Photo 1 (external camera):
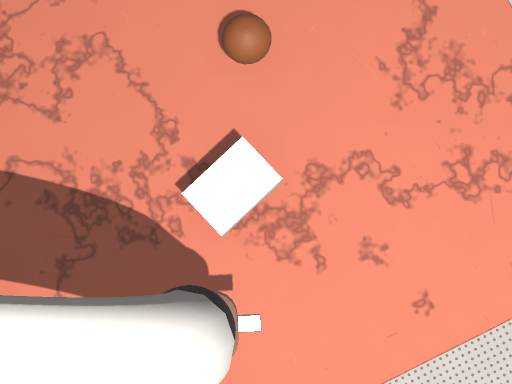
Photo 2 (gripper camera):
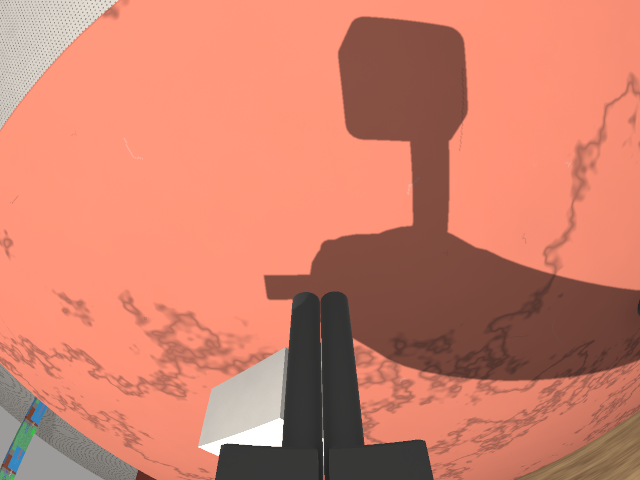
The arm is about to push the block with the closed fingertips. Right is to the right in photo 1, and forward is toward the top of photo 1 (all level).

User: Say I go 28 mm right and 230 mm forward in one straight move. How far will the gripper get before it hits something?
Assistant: About 64 mm
